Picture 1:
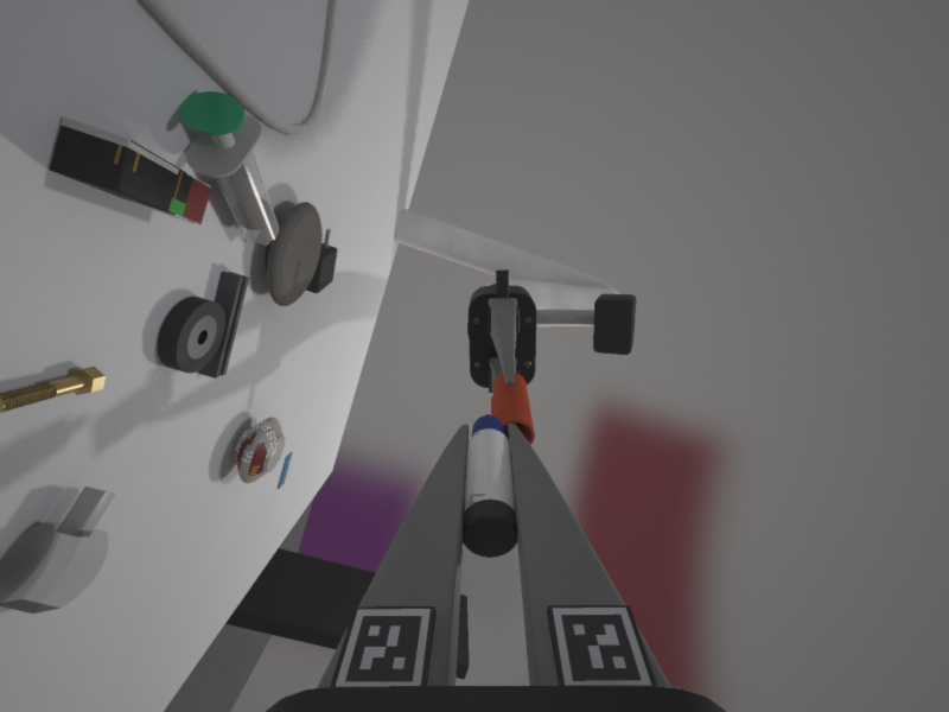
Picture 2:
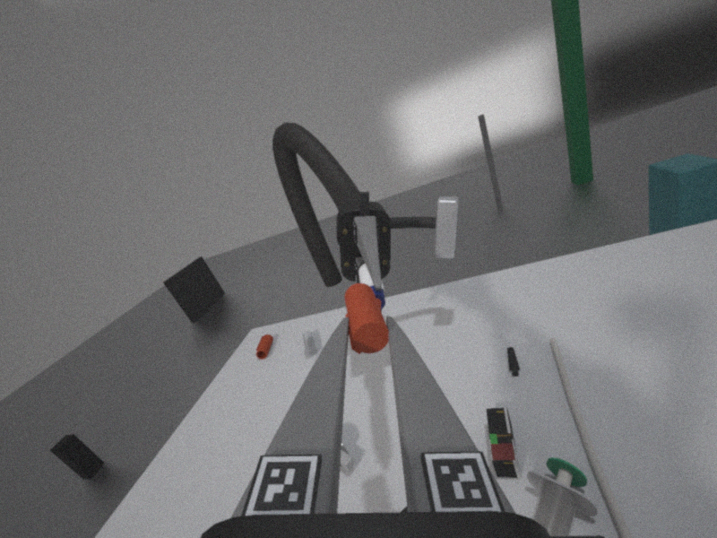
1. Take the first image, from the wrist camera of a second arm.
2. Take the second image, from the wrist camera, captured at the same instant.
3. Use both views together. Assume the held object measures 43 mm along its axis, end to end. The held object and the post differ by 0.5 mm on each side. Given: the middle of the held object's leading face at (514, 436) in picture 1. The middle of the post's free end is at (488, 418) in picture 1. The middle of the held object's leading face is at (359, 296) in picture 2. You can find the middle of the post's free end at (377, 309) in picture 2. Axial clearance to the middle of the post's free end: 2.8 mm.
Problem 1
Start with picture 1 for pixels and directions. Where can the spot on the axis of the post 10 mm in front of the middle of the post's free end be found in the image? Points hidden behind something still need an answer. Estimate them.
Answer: (487, 406)

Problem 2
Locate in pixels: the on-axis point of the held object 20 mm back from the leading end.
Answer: (511, 411)

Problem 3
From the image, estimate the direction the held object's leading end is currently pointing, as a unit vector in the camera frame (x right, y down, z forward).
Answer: [-0.01, 0.45, -0.90]

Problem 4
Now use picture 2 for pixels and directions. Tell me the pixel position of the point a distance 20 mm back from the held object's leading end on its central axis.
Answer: (364, 313)

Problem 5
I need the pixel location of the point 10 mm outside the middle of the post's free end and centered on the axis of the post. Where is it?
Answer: (379, 317)

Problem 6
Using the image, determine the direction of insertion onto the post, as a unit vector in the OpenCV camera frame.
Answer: [-0.08, -0.39, 0.92]

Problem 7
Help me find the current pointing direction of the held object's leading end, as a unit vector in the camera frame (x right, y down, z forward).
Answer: [-0.15, -0.39, 0.91]

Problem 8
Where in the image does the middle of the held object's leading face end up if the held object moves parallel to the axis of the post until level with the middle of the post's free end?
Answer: (358, 294)

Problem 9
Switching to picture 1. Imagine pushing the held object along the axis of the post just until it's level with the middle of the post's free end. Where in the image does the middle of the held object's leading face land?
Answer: (515, 440)

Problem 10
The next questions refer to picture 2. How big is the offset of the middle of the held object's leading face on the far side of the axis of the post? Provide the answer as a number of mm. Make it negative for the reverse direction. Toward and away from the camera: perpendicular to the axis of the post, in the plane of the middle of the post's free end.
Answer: -13.2

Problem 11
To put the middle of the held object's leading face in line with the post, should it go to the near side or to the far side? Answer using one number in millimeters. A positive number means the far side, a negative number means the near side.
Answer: 13.2

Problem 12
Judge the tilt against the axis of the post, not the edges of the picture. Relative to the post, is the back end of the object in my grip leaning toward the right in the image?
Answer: Yes

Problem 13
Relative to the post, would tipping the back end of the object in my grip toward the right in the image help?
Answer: No

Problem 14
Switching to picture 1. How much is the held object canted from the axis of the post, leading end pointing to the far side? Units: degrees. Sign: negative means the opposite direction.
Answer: 4

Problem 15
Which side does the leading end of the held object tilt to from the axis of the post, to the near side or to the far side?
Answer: Far side
